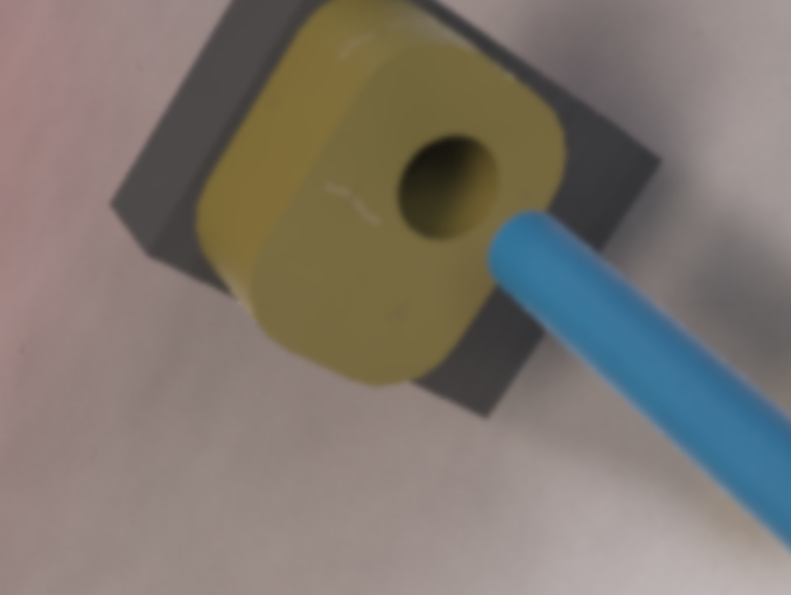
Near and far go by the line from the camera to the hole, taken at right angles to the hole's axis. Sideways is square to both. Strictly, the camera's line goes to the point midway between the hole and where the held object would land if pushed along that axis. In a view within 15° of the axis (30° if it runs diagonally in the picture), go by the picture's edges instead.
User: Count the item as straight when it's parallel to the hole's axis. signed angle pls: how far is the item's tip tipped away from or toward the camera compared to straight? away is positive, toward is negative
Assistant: -3°
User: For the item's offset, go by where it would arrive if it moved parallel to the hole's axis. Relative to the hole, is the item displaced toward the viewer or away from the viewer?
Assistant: Away from the viewer
